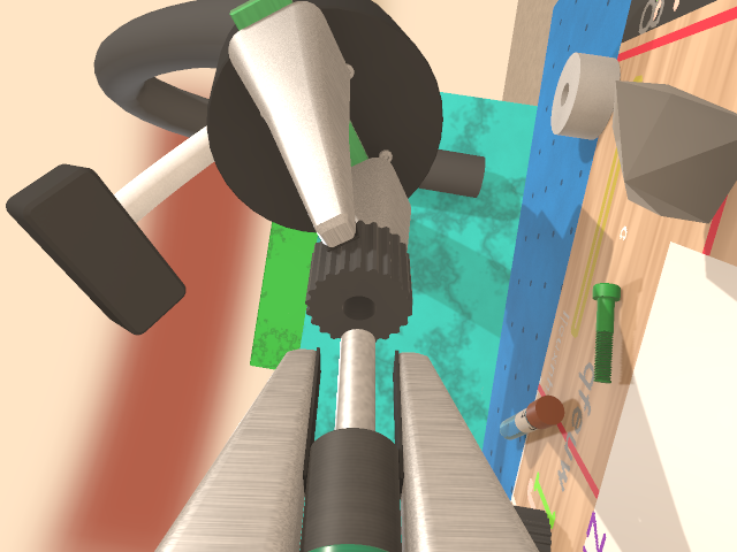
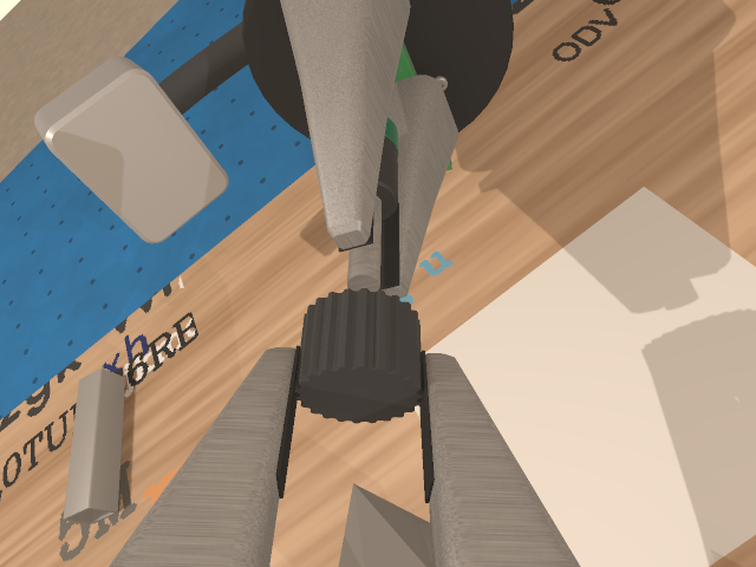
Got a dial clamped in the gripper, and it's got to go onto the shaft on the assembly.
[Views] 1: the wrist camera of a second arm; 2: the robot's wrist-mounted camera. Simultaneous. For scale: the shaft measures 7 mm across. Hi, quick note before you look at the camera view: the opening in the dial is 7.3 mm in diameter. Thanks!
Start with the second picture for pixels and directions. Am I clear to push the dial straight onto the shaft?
Yes. It's lined up and straight, so slide it straight on.
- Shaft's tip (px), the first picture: (358,341)
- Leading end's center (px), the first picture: (359,308)
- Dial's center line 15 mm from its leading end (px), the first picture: (360,263)
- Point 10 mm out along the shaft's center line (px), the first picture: (359,305)
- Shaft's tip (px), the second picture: (363,285)
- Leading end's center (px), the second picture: (362,322)
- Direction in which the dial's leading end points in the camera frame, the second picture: [0.02, -0.78, 0.62]
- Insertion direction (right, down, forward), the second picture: [0.02, -0.78, 0.62]
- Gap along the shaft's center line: 9.2 mm
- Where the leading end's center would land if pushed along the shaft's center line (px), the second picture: (363,285)
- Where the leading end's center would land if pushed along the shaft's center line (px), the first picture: (358,341)
